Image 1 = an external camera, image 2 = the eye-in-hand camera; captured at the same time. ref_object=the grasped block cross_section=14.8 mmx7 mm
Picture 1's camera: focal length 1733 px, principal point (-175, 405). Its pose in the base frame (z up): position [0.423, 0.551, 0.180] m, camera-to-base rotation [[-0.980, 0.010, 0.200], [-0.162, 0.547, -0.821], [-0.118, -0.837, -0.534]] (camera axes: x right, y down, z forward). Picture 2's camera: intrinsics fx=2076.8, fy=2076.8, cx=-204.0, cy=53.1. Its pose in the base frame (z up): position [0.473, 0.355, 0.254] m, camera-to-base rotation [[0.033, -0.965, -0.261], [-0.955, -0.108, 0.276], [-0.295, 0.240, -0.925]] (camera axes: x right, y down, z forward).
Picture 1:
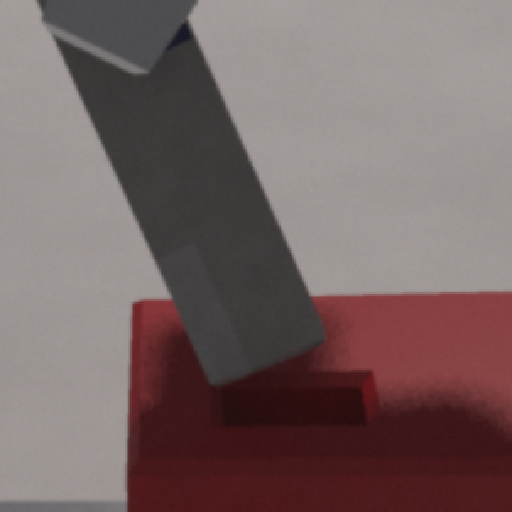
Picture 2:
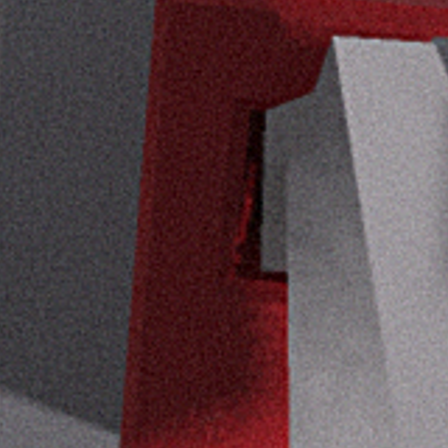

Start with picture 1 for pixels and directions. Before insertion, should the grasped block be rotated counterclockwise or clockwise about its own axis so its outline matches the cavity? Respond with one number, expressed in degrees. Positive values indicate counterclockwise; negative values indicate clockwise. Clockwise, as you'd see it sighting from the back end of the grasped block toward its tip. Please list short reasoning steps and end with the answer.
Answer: Across its tip, its midline runs from (219, 381) to (321, 340)
Matched to the cavity, that would run from (219, 380) to (321, 340)
So it's rolled about 1° counterclockwise
Answer: -1

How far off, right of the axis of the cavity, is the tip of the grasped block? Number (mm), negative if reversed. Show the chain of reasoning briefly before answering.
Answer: Tip at (270, 360), cavity at (293, 397)
Gap along the axis ≈ 5.0 mm
Pushed straight in, it lands at (269, 394)
Its miss has a component of 24.2 px left
Scale that way ≈ 8.26 px/mm
Offset = 24.2 / 8.26 = 2.9 mm
Answer: -2.9

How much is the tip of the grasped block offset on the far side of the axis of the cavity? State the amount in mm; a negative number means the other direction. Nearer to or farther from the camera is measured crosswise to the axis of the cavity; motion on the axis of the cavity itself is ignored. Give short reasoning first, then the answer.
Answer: Picture 1: tip at (270, 360), cavity at (293, 397)
Picture 2: tip at (298, 193), cavity at (290, 204)
Let g be the gap along the axis, d the offset away from picture 1's camera, and s the offset to the right in picture 1
s ≈ -2.9 mm
In picture 1 it looks 4.5 mm out along the axis: 0.84 g + 0.54 d = 4.5
In picture 2 it looks 0.4 mm across the axis (right is positive): 1.0 d + 0.06 s = 0.4
Solving: g = 5.0 mm, d = 0.6 mm
Answer: +0.6

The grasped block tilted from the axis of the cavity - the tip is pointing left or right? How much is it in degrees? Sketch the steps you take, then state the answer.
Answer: Tip at (270, 360)
30 mm back along its center line: (171, 140)
If it were straight, that would be at (275, 138)
The difference has a component of 106.6 px left
At about 8.67 px/mm, that's 106.6 / 8.67 = 12.3 mm
Its back end leans asin(12.3 / 30) = 24° that way, so its tip points right
Answer: right, 24°

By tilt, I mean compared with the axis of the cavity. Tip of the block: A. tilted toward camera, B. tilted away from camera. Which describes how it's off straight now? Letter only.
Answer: A

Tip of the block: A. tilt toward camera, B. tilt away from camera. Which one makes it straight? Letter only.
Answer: B
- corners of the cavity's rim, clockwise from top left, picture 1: (221, 378), (362, 376), (369, 418), (223, 419)
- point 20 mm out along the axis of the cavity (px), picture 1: (297, 256)
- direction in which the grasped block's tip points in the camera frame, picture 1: [0.43, 0.89, 0.13]
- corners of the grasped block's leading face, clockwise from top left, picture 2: (271, 121), (328, 125), (325, 265), (267, 262)
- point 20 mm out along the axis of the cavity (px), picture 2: (273, 275)
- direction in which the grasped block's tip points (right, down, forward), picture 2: [-0.05, 0.13, 0.99]
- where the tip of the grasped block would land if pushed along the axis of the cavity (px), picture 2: (302, 177)

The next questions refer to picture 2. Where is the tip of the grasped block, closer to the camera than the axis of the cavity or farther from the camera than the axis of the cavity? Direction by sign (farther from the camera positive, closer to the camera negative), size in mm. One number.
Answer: -3.0

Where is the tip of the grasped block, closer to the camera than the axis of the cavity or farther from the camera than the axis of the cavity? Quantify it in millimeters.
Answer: closer, 3.0 mm
